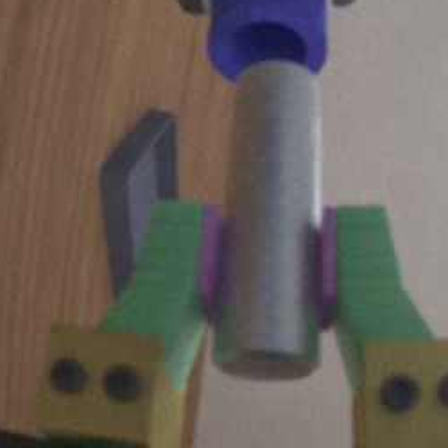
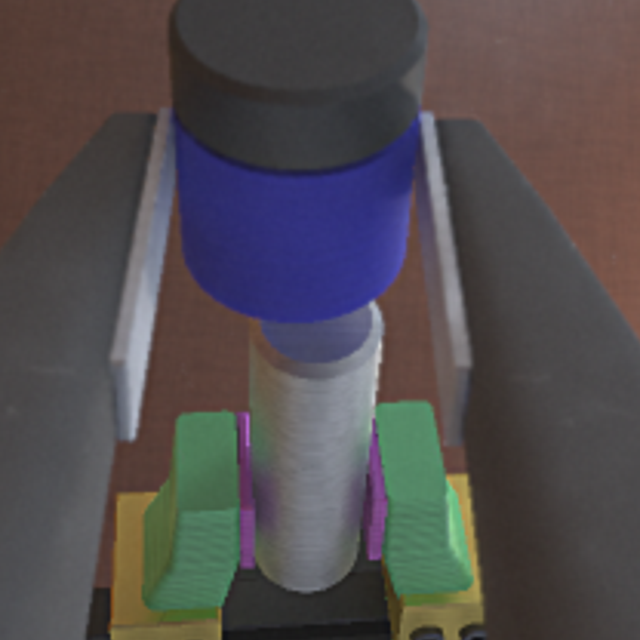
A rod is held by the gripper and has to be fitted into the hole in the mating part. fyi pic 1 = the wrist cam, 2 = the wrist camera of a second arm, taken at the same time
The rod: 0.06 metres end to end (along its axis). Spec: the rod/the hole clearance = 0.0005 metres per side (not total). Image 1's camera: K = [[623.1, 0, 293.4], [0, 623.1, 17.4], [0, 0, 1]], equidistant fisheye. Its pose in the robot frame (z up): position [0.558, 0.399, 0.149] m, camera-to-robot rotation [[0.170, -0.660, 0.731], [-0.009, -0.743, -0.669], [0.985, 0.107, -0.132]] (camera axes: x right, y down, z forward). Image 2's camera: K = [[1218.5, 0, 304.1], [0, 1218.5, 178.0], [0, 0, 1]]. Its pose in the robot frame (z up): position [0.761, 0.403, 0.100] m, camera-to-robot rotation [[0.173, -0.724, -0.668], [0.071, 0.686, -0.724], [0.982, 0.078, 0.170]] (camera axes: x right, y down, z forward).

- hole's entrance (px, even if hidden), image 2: (293, 238)
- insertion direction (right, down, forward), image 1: [0.02, -0.66, 0.76]
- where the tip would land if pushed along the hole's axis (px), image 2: (318, 251)
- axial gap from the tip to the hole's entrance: 12.3 mm
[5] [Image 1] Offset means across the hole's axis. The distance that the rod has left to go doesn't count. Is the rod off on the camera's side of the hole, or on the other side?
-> the camera's side
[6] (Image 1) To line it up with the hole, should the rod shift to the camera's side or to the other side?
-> the other side
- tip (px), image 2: (316, 317)
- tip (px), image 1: (277, 83)
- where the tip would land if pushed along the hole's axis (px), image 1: (279, 43)
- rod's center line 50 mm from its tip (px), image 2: (306, 514)
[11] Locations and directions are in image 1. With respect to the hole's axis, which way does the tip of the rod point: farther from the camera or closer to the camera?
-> closer
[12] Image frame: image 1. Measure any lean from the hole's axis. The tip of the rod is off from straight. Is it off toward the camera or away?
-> toward
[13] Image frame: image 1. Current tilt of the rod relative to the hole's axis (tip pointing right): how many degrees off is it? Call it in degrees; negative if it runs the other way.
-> 0
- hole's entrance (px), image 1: (266, 51)
